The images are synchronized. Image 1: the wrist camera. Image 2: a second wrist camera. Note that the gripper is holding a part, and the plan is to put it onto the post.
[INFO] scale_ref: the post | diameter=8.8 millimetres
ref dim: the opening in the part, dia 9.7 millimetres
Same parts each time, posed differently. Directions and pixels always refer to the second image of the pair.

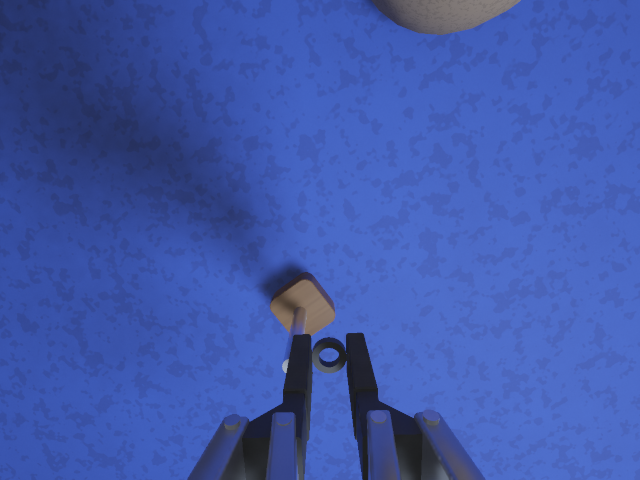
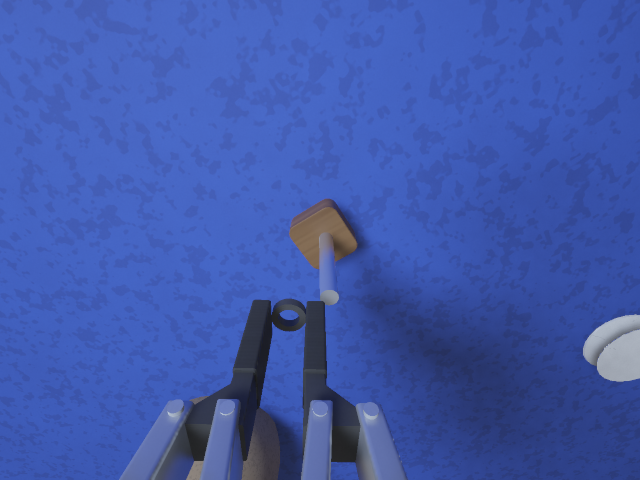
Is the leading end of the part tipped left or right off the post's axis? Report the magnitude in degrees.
0 deg
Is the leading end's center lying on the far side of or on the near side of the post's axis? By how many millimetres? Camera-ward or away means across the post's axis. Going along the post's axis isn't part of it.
8.0 mm to the far side
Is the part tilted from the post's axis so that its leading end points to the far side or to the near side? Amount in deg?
0 deg
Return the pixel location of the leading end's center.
x=289, y=311
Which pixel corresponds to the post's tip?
x=329, y=297
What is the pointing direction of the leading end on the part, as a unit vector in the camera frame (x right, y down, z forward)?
[-0.01, -0.45, 0.89]
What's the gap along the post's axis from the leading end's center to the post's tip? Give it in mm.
1.2 mm

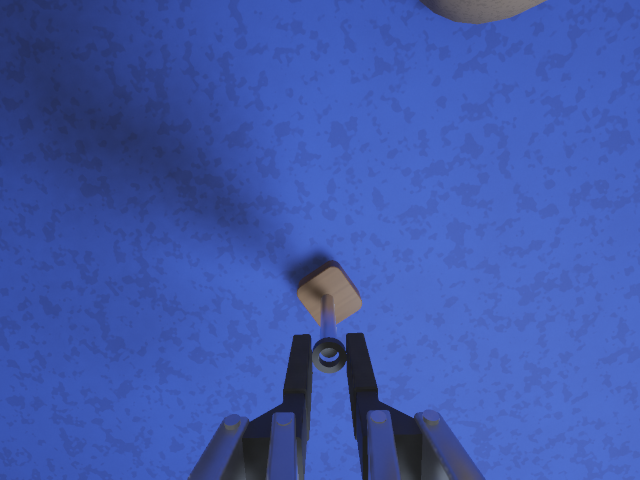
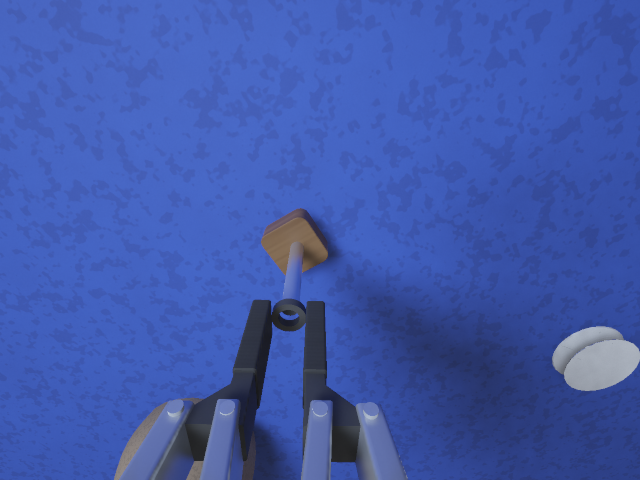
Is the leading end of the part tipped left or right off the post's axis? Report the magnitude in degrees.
0 deg
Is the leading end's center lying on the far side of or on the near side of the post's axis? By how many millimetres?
0.0 mm
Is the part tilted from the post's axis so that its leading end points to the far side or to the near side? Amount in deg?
0 deg
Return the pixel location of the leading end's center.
x=289, y=311
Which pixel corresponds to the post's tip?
x=289, y=308
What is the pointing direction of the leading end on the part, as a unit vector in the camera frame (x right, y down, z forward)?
[-0.01, -0.45, 0.89]
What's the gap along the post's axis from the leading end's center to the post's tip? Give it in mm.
2.5 mm

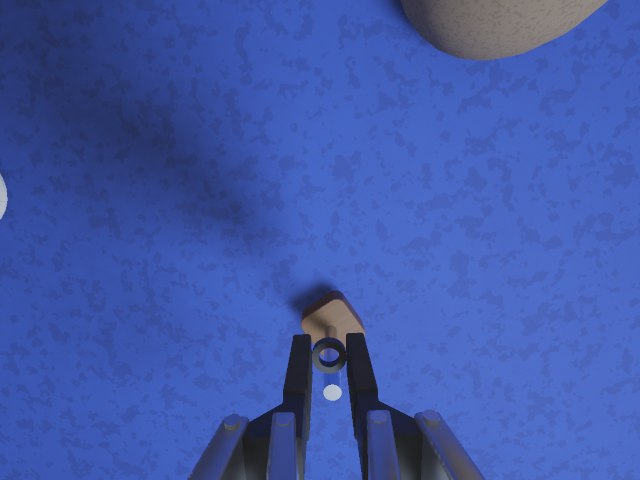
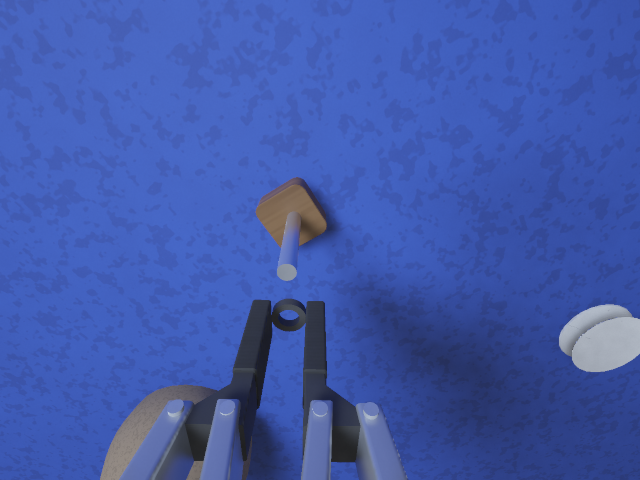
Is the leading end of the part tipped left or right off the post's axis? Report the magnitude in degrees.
1 deg right
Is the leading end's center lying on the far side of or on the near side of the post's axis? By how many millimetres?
21.5 mm to the far side
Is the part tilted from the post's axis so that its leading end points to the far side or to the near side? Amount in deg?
0 deg
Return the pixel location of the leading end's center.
x=289, y=311
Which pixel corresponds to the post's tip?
x=286, y=272
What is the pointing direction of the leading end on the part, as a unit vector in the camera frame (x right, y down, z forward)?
[-0.01, -0.45, 0.89]
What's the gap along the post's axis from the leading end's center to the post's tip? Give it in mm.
0.2 mm

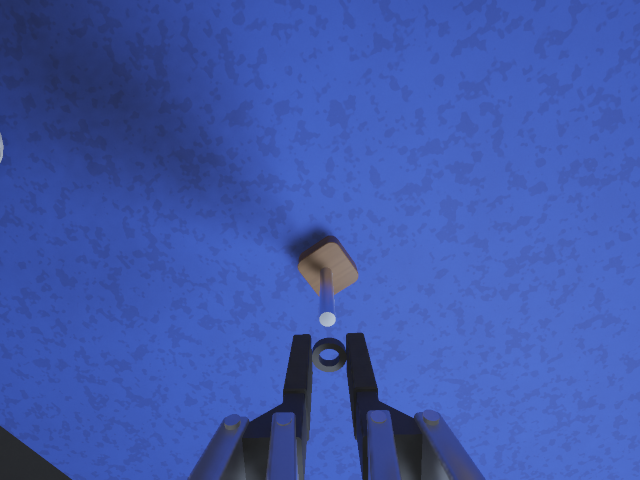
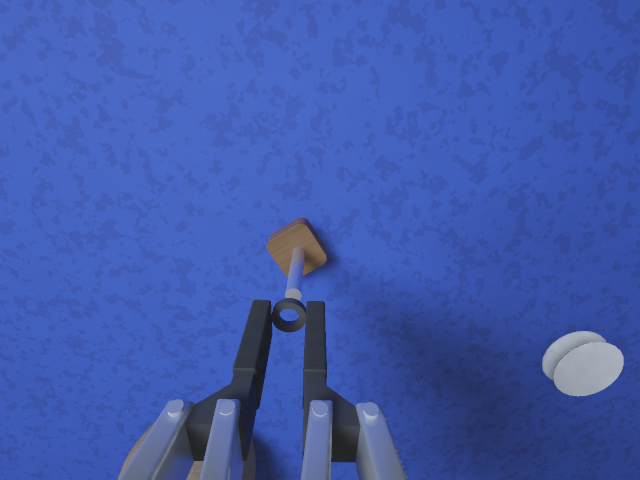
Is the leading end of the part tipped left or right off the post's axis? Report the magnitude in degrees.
0 deg
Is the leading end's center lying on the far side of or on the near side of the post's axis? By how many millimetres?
3.8 mm to the near side
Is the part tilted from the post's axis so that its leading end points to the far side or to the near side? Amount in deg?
0 deg
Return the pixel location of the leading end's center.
x=289, y=312
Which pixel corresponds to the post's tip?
x=293, y=295
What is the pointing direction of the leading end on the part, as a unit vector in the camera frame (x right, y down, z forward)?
[-0.01, -0.34, 0.94]
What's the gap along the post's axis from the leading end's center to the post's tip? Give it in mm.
22.0 mm

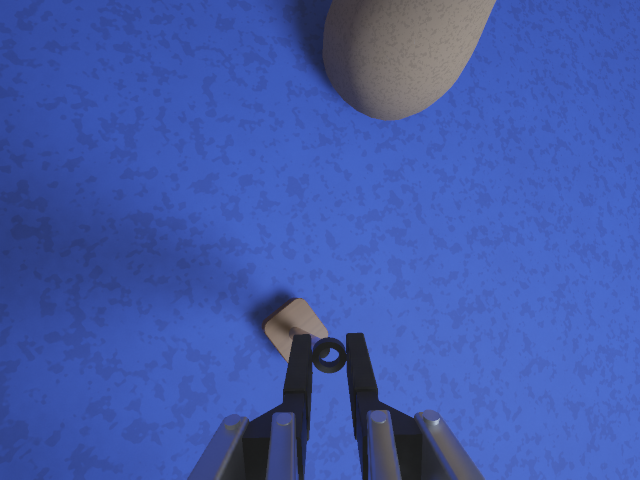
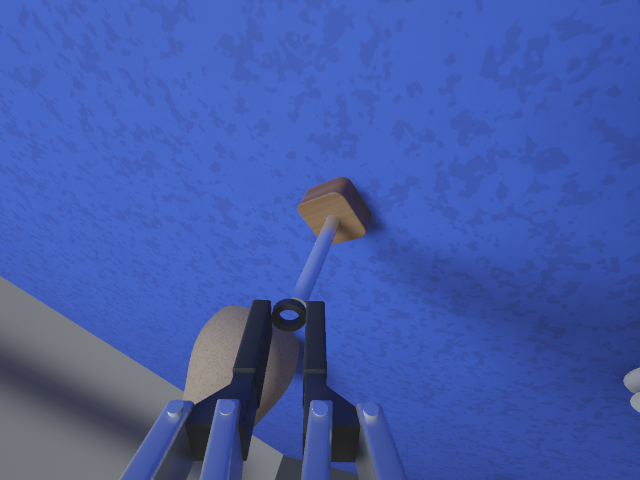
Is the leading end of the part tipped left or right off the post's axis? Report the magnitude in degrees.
11 deg left
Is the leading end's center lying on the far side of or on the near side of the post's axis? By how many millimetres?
0.1 mm to the near side
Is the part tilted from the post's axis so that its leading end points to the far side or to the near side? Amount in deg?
24 deg to the far side
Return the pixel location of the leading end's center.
x=289, y=311
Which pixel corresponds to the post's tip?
x=297, y=303
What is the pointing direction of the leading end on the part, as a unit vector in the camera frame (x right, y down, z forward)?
[-0.01, -0.45, 0.89]
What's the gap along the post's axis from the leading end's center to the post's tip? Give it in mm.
6.1 mm
